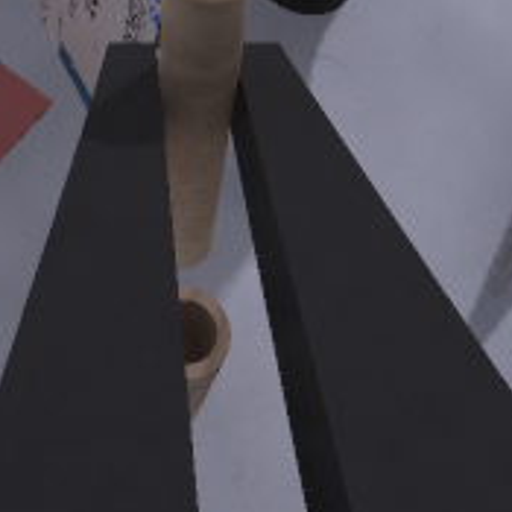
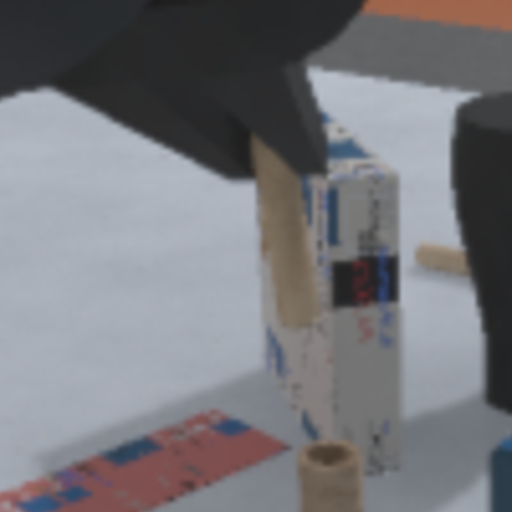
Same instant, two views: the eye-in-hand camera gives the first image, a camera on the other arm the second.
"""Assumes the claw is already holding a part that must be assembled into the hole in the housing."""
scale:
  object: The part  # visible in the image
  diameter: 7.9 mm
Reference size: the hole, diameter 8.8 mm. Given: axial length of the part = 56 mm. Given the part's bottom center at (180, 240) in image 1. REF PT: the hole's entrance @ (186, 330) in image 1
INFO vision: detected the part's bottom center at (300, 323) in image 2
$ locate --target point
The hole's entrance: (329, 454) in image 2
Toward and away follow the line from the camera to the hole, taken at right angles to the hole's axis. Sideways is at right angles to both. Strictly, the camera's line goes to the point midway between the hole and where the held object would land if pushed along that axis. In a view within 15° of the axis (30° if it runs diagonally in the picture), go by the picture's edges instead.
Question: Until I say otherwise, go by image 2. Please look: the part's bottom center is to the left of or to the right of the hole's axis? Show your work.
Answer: Bottom at (300, 323), hole at (329, 454)
Gap along the axis ≈ 26.9 mm
Pushed straight in, it lands at (305, 450)
Its miss has a component of 24.0 px to the left
Scale that way ≈ 5.14 px/mm
Offset = 24.0 / 5.14 = 4.7 mm
Answer: left
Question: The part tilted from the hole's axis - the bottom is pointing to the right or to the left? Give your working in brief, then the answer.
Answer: Bottom at (300, 323)
30 mm back along its center line: (276, 167)
If it were straight, that would be at (294, 167)
The difference has a component of 17.9 px to the left
At about 5.63 px/mm, that's 17.9 / 5.63 = 3.2 mm
Its back end leans asin(3.2 / 30) = 6° that way, so its bottom points to the right
Answer: right
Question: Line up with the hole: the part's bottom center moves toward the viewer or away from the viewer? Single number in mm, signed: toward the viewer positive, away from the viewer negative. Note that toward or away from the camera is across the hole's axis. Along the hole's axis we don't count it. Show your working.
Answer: Image 2: bottom at (300, 323), hole at (329, 454)
Image 1: bottom at (180, 240), hole at (186, 330)
Let g be the gap along the axis, d the offset away from image 2's camera, and s the offset to the right in image 2
s ≈ -4.7 mm
In image 2 it looks 24.7 mm out along the axis: 0.89 g + 0.46 d = 24.7
In image 1 it looks -4.9 mm across the axis (right is positive): -0.6 d + 0.8 s = -4.9
Solving: g = 26.8 mm, d = 1.9 mm
Answer: +1.9
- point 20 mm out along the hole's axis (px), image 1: (210, 272)
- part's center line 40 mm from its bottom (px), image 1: (198, 63)
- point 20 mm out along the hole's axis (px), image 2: (326, 360)
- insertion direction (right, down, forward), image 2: [0.00, 0.90, 0.44]
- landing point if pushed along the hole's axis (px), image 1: (152, 322)
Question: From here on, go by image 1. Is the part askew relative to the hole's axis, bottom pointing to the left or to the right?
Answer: right
